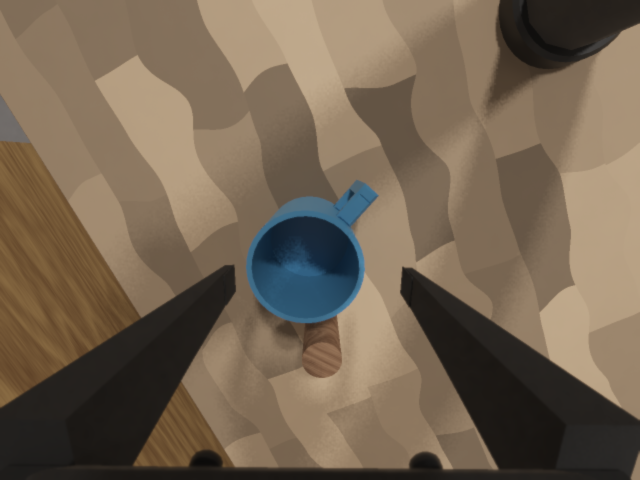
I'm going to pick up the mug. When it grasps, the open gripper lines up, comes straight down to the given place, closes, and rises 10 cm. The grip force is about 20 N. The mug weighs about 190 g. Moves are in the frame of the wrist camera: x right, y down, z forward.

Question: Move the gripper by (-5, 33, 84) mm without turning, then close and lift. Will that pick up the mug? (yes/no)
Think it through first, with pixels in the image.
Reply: Open fingertips: (259, 306) and (366, 307)
Their height above the table: 49 mm
Way in: clear.
The fingers overlap it by 34 mm from their tips.
They only catch its edge, so the first finger pushes it aside.
Answer: no
